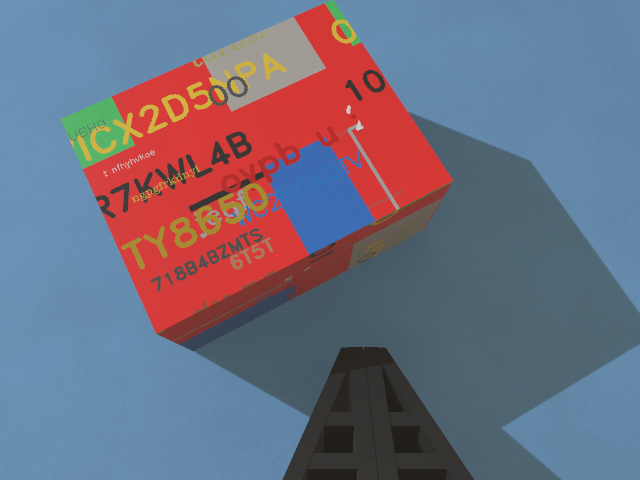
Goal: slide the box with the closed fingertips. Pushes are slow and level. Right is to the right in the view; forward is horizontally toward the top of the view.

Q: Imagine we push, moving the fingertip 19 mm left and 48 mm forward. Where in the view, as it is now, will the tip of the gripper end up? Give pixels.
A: [280, 173]

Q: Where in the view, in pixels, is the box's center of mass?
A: [261, 180]

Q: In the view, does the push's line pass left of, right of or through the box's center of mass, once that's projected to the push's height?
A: Right of it

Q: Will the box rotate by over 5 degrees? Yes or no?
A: Yes
